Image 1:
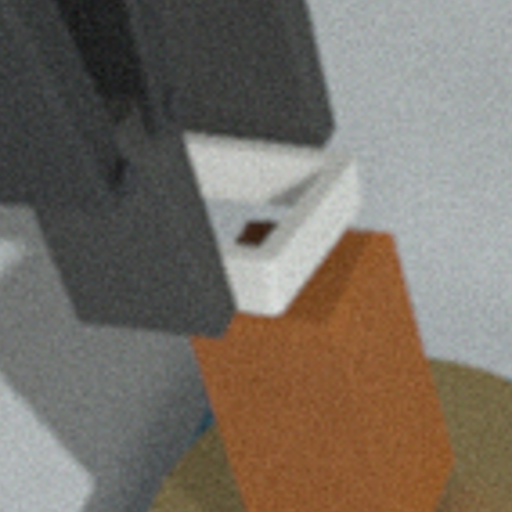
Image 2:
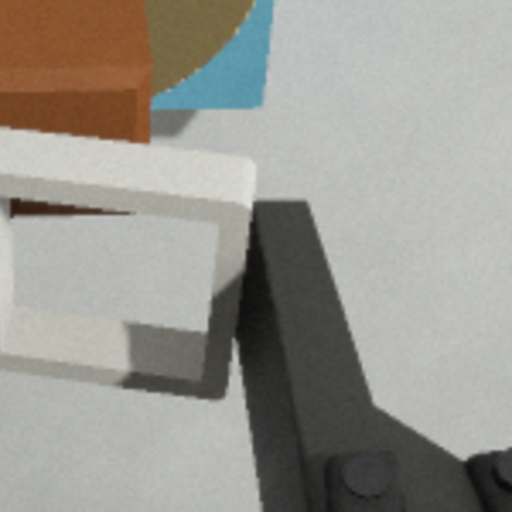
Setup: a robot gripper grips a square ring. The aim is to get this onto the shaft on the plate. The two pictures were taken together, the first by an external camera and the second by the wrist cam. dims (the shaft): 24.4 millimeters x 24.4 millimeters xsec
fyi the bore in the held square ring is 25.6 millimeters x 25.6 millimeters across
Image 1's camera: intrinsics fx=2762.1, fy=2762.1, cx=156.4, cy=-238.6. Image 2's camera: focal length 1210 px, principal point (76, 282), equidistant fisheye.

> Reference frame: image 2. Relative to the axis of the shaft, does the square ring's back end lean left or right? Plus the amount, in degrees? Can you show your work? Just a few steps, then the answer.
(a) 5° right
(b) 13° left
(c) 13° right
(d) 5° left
Leading end at (113, 245)
10 mm back along its center line: (99, 302)
If it were straight, that would be at (117, 305)
The difference has a component of 18.6 px left
At about 8.62 px/mm, that's 18.6 / 8.62 = 2.2 mm
Its back end leans asin(2.2 / 10) = 13° that way, so its leading end points right
Answer: b

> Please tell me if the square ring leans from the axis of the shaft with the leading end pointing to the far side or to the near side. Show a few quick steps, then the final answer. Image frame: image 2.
If it were straight, the square ring would be seen about 45° from end-on
It's seen about 42° from end-on
Its back end leans 45 - 42 = 3° to the near side, so its leading end points to the far side
Answer: far side

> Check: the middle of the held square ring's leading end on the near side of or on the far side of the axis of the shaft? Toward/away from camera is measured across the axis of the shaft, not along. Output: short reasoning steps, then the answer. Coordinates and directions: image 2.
Image 2: leading end at (113, 245), shaft at (53, 156)
Image 1: leading end at (220, 244), shaft at (288, 270)
Let g be the gap along the axis, d the offset away from image 2's camera, and s the offset to the right in image 2
s ≈ 6.8 mm
In image 2 it looks 11.1 mm out along the axis: 0.65 g + 0.76 d - 0.03 s = 11.1
In image 1 it looks -8.3 mm across the axis (right is positive): -0.86 d - 0.5 s = -8.3
Solving: g = 10.7 mm, d = 5.7 mm
Answer: far side

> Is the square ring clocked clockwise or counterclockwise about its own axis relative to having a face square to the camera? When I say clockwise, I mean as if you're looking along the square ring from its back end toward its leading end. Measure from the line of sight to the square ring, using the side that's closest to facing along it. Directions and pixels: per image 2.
counterclockwise
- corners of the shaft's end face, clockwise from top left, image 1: (250, 219), (374, 229), (327, 324), (201, 311)
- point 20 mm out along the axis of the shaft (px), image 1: (257, 166)
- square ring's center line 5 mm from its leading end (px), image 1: (217, 214)
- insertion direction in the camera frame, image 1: [0.25, 0.84, 0.49]
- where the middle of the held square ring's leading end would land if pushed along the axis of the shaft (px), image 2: (109, 187)
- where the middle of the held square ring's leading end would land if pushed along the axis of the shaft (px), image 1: (237, 299)

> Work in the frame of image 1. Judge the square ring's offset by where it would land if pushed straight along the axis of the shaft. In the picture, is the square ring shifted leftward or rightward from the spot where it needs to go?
It's shifted leftward.

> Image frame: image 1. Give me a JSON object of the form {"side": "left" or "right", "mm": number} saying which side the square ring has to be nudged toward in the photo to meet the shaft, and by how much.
{"side": "right", "mm": 8.4}
